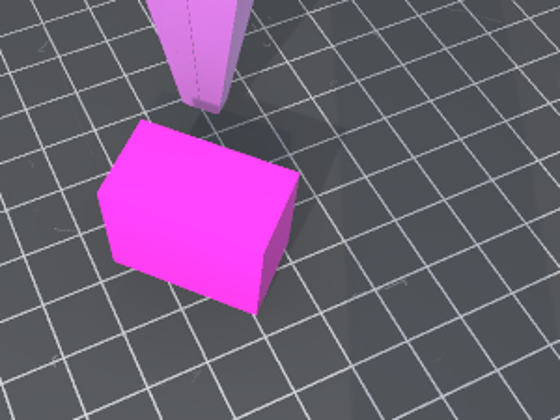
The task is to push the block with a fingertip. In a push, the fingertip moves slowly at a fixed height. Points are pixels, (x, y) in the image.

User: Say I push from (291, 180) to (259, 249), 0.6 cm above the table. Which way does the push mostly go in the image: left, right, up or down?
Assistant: down

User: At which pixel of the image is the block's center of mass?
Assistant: (200, 220)

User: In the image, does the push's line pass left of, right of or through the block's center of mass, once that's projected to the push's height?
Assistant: Right of it

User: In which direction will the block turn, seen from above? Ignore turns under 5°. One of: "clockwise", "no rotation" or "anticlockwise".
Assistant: clockwise
